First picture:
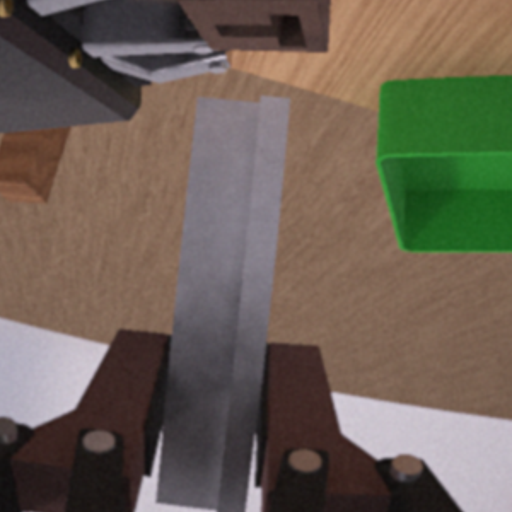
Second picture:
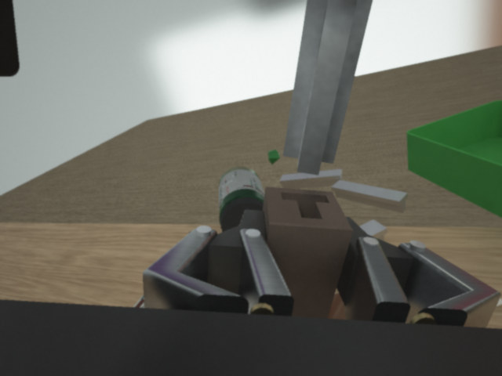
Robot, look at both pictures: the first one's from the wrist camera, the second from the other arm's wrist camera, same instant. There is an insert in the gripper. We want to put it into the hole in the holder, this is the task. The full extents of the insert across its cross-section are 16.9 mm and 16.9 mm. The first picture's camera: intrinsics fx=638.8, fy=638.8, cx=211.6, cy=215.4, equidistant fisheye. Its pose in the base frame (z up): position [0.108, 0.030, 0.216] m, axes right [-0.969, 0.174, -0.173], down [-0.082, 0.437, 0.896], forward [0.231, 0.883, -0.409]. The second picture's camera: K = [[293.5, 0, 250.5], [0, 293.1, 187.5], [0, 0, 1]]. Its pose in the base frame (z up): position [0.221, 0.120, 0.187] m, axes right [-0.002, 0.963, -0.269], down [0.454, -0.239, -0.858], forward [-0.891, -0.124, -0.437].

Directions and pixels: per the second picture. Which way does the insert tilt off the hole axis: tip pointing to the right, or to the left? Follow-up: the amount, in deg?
left, 1°
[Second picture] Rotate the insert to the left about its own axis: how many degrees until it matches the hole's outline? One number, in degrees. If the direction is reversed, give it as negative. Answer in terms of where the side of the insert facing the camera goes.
-10
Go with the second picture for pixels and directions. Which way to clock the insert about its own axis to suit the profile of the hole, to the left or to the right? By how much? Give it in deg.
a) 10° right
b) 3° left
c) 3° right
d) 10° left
a
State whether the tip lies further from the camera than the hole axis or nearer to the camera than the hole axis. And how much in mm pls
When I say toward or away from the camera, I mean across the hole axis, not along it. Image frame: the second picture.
nearer, 2.3 mm
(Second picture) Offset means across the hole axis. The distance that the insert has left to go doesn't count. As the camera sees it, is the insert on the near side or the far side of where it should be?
the near side
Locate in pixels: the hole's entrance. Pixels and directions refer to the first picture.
(259, 31)
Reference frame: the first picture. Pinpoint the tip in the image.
(242, 105)
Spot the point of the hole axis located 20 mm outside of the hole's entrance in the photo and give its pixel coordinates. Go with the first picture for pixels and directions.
(252, 127)
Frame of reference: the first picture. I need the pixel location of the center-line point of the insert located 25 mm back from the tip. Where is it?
(229, 236)
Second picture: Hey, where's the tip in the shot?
(307, 163)
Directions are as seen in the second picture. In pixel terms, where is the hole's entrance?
(307, 205)
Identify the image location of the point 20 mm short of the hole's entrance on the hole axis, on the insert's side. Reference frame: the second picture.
(318, 151)
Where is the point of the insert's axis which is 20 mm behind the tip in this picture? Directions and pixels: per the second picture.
(320, 100)
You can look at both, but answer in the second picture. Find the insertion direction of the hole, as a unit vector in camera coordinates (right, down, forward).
[-0.08, 0.89, 0.44]
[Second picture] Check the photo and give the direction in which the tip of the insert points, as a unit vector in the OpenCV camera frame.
[-0.09, 0.88, 0.46]
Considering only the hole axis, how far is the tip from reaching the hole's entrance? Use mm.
16.4 mm
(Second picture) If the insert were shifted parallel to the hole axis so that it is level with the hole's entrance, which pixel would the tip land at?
(299, 206)
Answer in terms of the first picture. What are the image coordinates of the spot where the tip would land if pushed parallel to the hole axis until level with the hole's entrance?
(249, 25)
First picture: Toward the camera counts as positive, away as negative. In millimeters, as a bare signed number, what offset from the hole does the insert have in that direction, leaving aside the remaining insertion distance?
2.6
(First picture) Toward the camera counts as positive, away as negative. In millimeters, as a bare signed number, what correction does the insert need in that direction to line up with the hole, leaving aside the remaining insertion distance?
-2.6
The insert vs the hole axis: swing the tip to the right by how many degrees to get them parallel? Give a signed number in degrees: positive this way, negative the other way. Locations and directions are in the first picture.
-1
